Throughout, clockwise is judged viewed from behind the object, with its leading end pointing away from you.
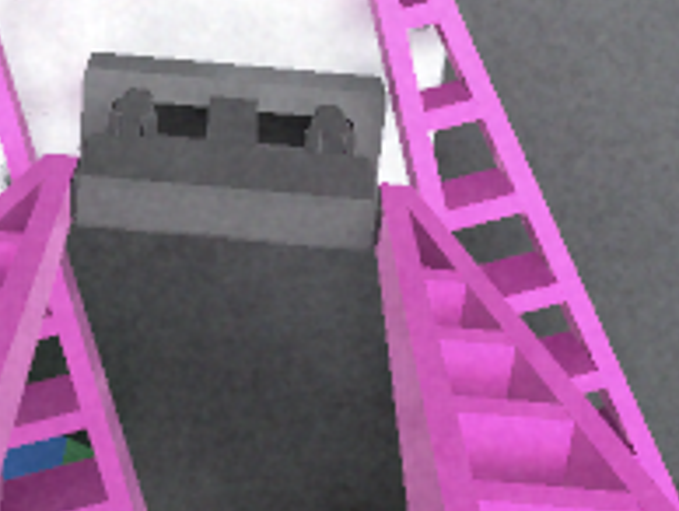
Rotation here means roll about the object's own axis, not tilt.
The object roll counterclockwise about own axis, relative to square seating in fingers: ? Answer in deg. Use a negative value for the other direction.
0
